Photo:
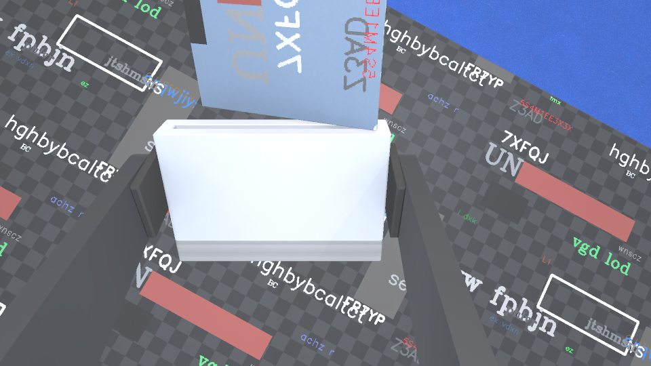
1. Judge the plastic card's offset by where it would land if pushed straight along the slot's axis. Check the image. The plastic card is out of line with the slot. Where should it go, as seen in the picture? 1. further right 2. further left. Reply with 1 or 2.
2

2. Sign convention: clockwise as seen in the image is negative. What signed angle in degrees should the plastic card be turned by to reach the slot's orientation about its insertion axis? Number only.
18

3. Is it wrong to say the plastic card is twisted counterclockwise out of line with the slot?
Yes

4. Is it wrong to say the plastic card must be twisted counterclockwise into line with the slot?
No

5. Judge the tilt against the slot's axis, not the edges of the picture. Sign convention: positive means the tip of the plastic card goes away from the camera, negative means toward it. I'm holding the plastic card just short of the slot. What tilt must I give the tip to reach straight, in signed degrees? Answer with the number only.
-6

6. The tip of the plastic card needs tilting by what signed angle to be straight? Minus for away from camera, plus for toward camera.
+6°

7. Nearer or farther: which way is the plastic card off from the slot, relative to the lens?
Farther

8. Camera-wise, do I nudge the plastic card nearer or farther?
nearer
